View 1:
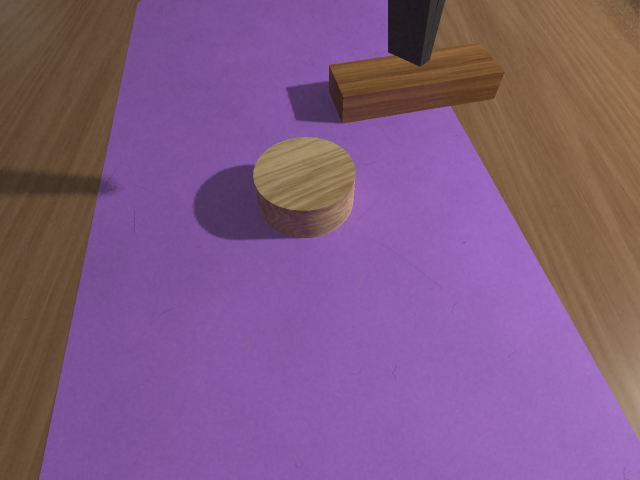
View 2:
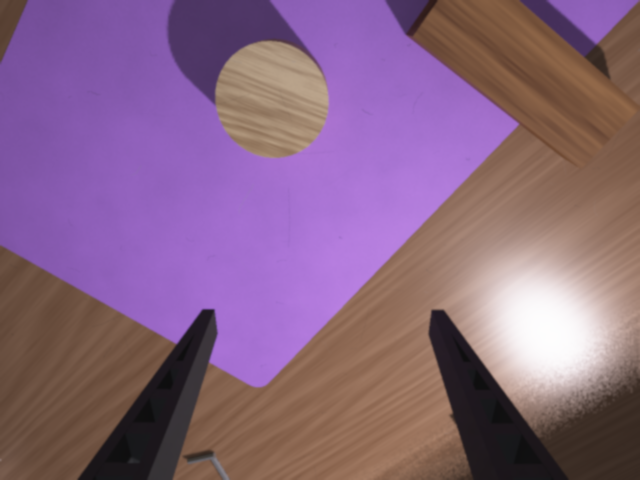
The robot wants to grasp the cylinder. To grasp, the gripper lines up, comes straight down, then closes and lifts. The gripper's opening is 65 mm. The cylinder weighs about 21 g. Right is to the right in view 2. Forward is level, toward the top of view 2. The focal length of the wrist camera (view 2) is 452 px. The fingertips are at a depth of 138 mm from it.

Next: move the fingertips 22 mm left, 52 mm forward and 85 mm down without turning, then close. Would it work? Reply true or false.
true

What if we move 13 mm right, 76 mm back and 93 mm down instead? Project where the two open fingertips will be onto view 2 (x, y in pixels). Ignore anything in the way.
(288, 332) and (403, 332)

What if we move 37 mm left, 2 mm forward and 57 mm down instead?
(157, 233) and (313, 233)
